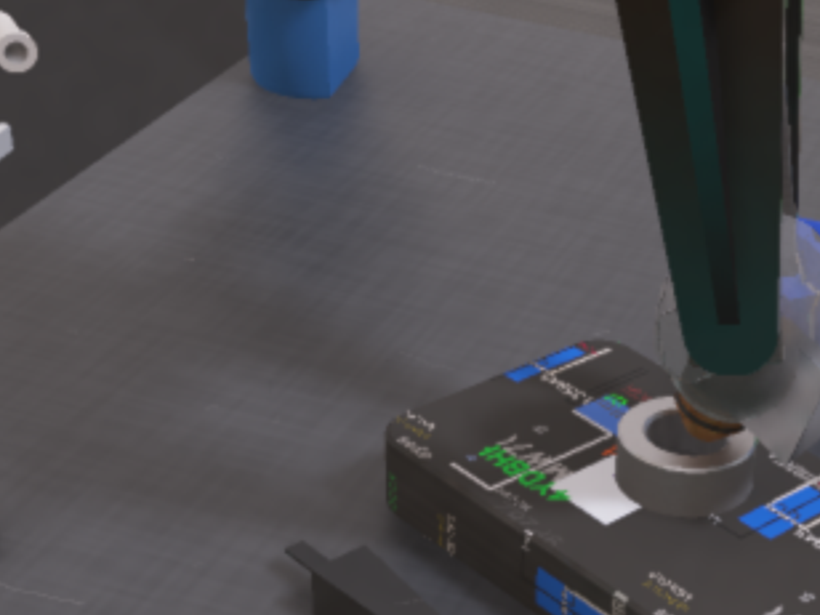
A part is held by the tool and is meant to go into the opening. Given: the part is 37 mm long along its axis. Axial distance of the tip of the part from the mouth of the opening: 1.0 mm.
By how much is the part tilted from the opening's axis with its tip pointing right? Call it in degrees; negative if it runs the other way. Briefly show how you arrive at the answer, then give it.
Tip at (702, 428)
30 mm back along its center line: (769, 281)
If it were straight, that would be at (718, 256)
The difference has a component of 52.7 px right
At about 6.75 px/mm, that's 52.7 / 6.75 = 7.8 mm
Its upper end leans asin(7.8 / 30) = 15° that way, so its tip points left
So: -15

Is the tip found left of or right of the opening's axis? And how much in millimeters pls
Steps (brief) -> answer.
Tip at (702, 428), opening at (687, 431)
Gap along the axis ≈ 1.0 mm
Pushed straight in, it lands at (702, 433)
Its miss has a component of 14.7 px right
Scale that way ≈ 6.32 px/mm
Offset = 14.7 / 6.32 = 2.3 mm
So: 2.3 mm right

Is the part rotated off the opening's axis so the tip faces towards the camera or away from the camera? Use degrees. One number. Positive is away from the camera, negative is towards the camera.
8

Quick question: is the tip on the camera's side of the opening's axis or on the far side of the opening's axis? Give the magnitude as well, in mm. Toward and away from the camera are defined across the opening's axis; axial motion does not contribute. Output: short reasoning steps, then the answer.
Tip at (702, 428), opening at (687, 431)
Gap along the axis ≈ 1.0 mm
Pushed straight in, it lands at (702, 433)
Its miss has a component of 0.7 px towards the camera
Scale that way ≈ 3.34 px/mm
Offset = 0.7 / 3.34 = 0.2 mm
So: 0.2 mm to the camera's side
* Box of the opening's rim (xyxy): [646, 409, 728, 453]
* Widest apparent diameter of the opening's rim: 82 px
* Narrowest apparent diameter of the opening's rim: 43 px
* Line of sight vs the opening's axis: 58 degrees
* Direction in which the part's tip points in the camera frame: [-0.35, 0.66, 0.67]
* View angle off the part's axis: 52 degrees
